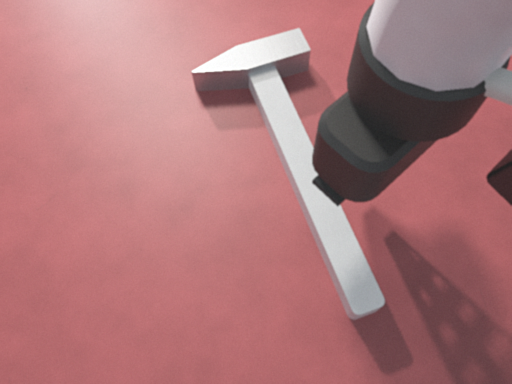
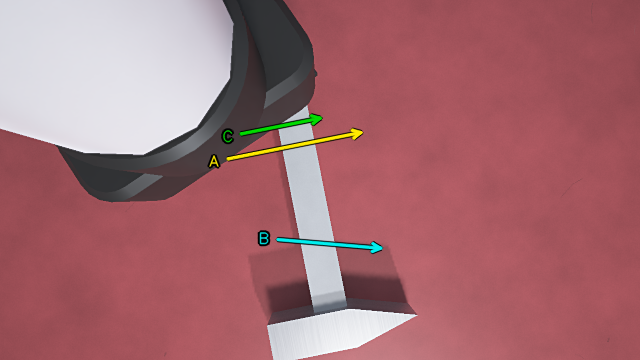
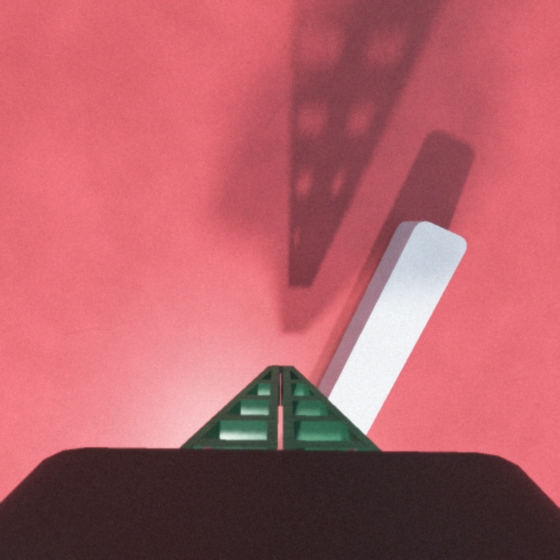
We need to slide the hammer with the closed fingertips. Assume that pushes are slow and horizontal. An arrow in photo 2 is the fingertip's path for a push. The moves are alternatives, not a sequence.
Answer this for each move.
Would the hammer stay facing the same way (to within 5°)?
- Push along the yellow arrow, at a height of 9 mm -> No.
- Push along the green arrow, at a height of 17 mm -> No.
